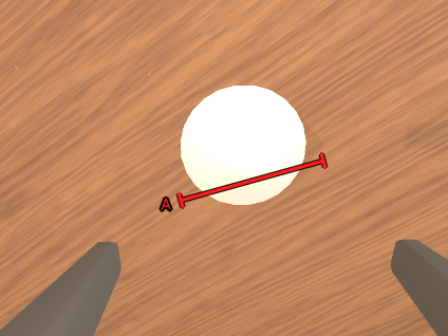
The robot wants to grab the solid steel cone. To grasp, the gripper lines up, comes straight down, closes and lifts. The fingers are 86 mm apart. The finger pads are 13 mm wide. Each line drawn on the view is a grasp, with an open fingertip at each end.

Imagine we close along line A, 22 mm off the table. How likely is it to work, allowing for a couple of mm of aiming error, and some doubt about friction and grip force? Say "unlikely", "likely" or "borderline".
unlikely
